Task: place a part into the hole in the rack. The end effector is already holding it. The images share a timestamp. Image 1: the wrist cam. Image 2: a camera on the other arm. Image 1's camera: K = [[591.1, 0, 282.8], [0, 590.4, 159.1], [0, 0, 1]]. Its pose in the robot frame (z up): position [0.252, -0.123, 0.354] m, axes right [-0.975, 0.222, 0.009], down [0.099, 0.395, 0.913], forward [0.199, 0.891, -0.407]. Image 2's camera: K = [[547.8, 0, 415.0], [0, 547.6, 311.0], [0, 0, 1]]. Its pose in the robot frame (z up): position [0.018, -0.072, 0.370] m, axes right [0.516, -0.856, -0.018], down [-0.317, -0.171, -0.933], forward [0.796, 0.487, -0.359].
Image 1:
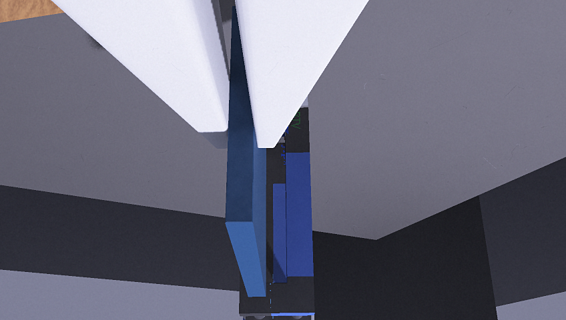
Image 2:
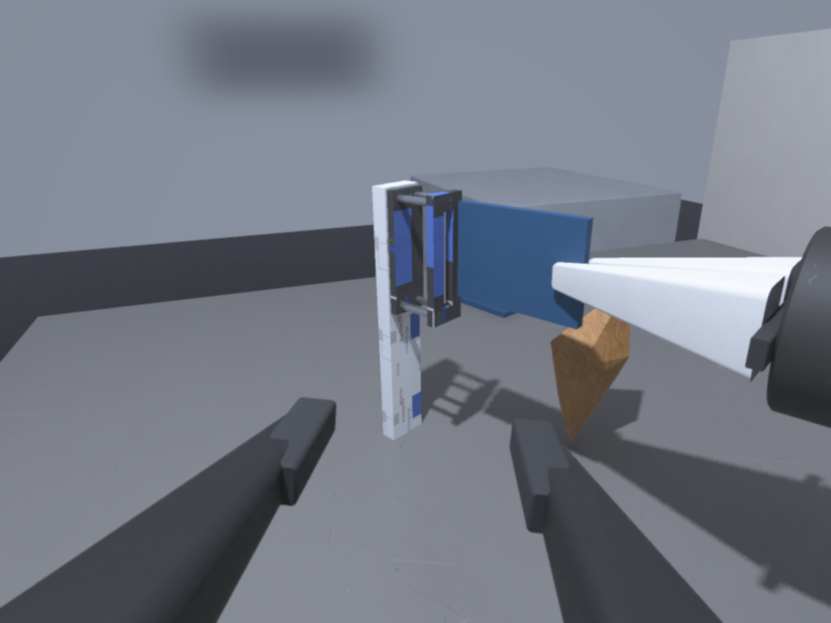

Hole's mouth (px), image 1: [275, 202]
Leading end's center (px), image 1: [257, 215]
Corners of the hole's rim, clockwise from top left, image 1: [265, 130], [284, 130], [286, 282], [264, 282]
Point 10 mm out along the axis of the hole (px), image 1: [274, 192]
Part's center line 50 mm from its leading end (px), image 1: [249, 158]
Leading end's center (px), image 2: [460, 249]
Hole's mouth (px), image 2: [448, 260]
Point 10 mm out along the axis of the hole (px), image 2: [461, 263]
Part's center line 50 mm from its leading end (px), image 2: [532, 264]
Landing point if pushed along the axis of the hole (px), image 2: [454, 247]
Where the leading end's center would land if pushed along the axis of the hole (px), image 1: [258, 219]

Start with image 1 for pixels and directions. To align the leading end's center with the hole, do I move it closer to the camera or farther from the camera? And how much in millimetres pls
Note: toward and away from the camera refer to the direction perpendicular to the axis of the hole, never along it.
Farther, 6.0 mm

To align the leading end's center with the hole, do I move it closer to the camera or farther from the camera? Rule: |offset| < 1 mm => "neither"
Farther

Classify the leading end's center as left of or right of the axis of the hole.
Left

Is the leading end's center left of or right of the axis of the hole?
Left

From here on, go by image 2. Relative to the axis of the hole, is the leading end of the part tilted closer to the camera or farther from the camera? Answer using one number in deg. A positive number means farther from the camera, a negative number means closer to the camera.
0

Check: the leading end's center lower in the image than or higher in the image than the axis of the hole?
Higher
